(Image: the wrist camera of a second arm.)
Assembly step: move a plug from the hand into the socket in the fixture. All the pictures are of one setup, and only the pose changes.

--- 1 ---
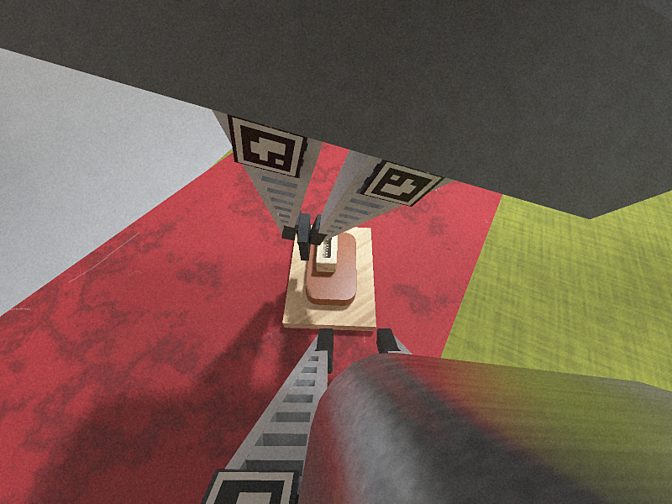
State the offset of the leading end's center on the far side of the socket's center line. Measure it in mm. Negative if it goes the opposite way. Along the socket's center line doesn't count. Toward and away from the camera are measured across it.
-8.9
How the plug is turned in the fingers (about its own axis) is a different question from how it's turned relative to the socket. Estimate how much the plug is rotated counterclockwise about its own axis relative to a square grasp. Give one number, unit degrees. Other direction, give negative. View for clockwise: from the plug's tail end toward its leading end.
0
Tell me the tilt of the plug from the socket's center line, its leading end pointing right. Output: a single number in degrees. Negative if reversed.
0
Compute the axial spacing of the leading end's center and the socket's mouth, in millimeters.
12.0 mm

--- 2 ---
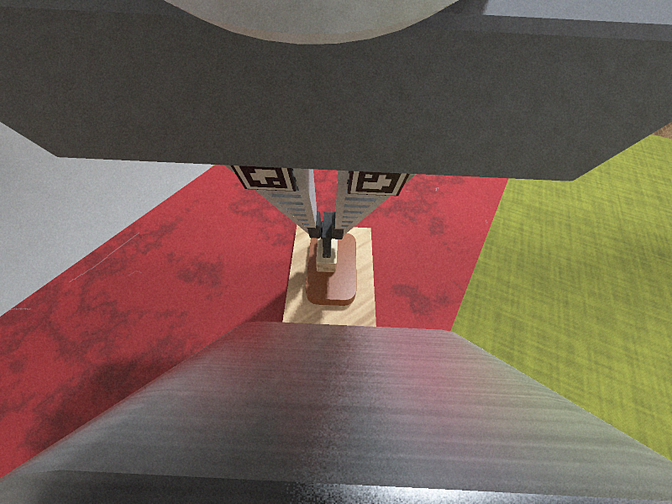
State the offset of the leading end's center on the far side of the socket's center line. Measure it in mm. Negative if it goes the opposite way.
0.0
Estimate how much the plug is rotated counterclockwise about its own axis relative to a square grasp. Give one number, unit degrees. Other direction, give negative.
0
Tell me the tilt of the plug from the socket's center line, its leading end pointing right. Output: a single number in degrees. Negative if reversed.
0
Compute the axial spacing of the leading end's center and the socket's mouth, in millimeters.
2.3 mm

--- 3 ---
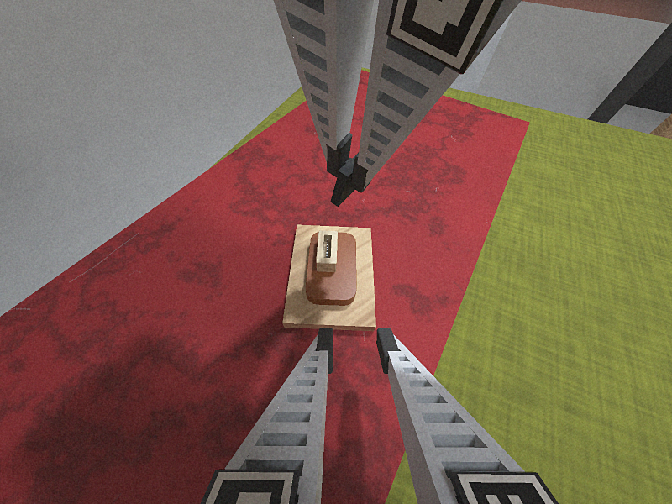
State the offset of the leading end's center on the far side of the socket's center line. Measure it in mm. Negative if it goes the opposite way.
0.3
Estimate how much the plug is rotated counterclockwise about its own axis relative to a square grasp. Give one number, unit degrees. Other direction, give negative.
0
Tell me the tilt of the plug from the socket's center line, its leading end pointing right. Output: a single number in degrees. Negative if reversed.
-11
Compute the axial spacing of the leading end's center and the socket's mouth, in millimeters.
44.1 mm

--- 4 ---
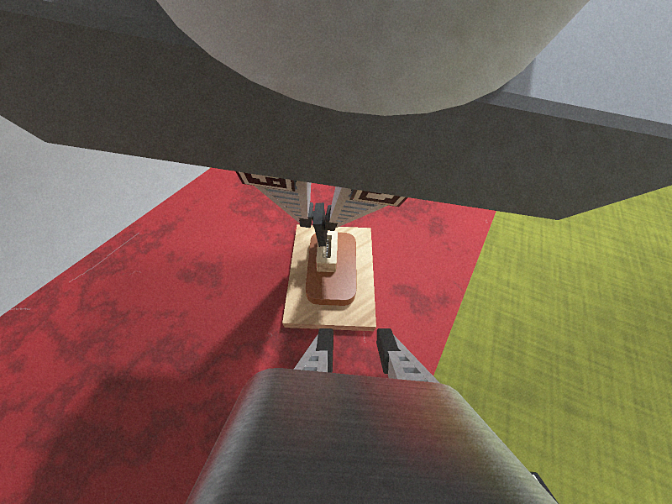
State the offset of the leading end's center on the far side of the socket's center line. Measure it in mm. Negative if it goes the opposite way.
3.4
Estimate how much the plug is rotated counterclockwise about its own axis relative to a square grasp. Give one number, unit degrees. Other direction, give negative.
0
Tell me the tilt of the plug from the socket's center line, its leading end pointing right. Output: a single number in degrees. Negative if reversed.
8
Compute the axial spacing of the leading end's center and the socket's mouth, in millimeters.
5.3 mm

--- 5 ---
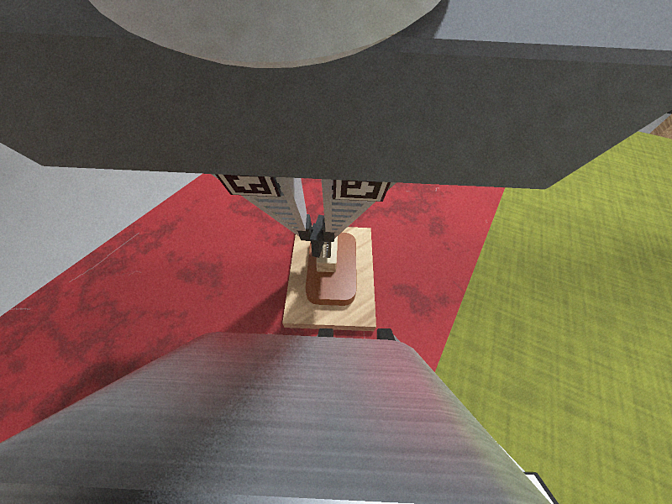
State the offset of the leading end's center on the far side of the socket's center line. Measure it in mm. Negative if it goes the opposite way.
-0.2
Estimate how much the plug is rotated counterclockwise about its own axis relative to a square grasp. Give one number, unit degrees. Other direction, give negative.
-12
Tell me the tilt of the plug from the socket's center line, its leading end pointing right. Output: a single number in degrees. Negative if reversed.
0
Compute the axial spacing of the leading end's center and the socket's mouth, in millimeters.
0.1 mm

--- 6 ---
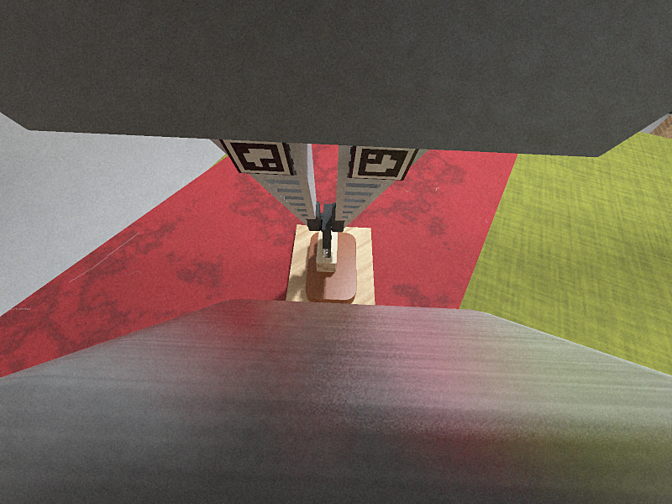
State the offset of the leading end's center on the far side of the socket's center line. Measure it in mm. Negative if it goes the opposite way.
0.0
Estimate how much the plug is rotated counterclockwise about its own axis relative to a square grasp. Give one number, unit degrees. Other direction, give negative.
0
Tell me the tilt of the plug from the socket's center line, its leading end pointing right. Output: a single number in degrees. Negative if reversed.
0
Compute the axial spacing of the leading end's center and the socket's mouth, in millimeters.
9.1 mm

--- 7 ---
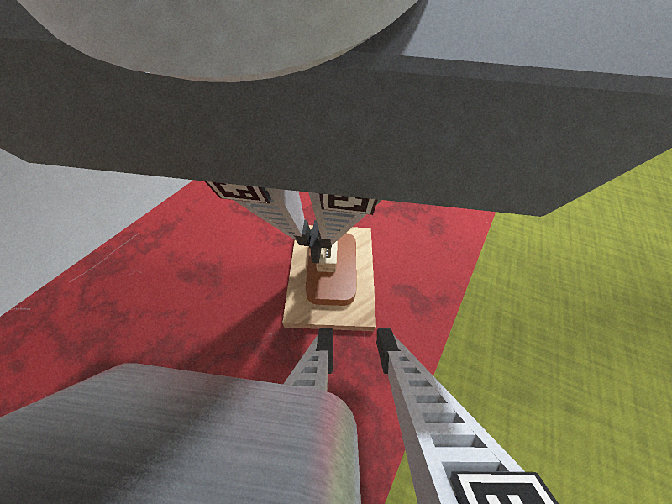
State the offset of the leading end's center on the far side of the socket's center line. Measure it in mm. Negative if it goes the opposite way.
-4.2
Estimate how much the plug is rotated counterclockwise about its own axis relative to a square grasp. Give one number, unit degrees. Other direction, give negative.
1
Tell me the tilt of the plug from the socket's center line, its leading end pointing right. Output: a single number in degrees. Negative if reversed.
0
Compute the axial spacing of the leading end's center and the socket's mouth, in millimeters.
0.2 mm

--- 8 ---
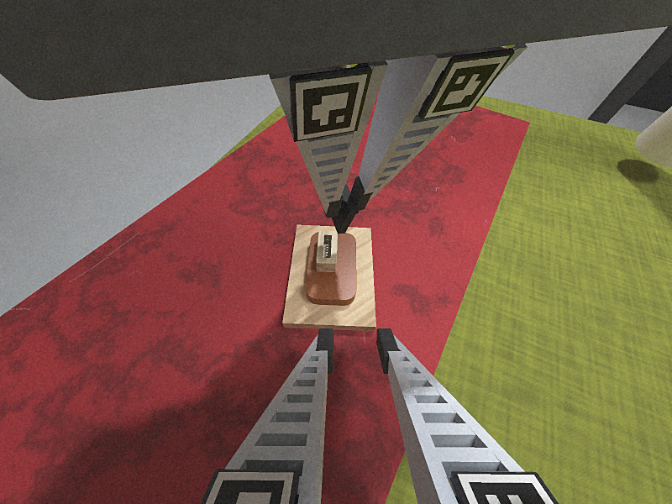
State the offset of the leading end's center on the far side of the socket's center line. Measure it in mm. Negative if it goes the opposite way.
0.3
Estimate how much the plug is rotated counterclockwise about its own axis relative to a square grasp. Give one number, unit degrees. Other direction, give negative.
-1
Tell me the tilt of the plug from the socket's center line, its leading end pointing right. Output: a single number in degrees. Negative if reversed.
-16
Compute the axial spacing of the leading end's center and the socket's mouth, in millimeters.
24.0 mm
